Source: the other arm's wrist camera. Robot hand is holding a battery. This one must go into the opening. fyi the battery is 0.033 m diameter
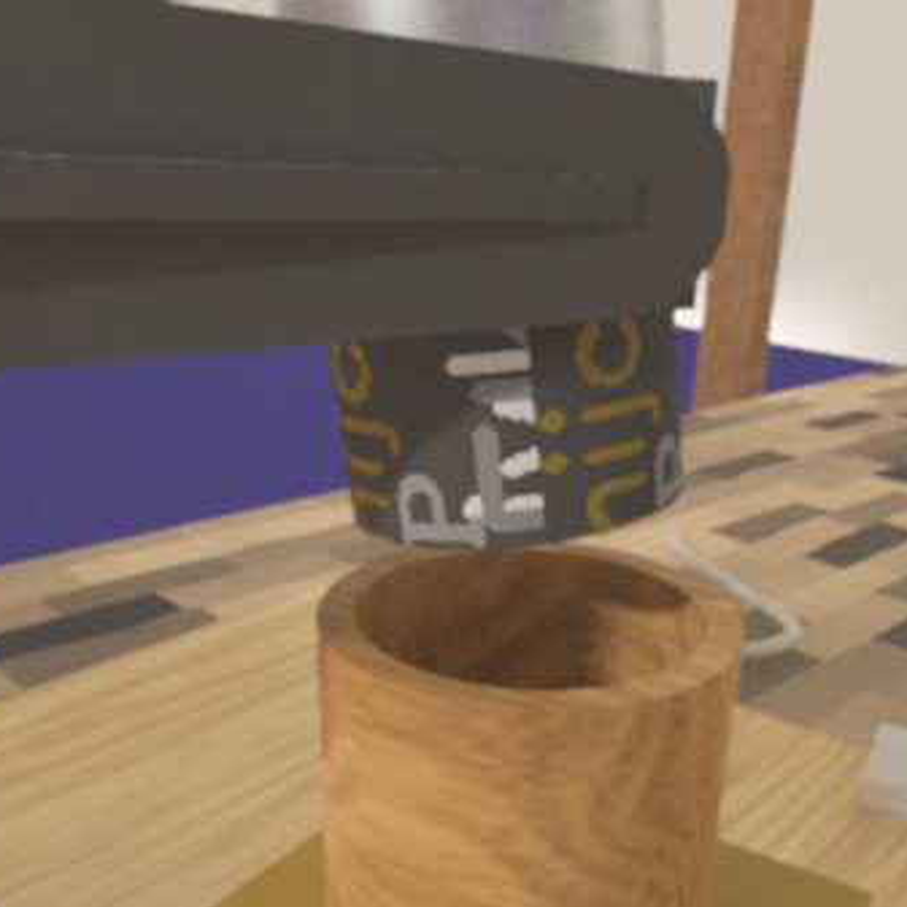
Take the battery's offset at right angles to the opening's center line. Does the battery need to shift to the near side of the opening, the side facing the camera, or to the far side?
near
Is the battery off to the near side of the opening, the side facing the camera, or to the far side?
far
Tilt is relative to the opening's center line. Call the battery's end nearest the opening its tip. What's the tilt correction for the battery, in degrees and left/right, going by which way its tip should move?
8° left
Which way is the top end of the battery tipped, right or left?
It's tipped left.
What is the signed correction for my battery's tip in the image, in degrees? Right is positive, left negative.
-8°
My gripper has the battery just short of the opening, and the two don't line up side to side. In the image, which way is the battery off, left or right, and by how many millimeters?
Left, 1.7 mm
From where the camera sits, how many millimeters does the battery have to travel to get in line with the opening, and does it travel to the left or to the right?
1.7 mm, to the right
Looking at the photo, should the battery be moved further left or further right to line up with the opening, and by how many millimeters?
Further right, 1.7 mm
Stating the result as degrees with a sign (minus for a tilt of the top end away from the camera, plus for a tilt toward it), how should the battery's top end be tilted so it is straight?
+2°
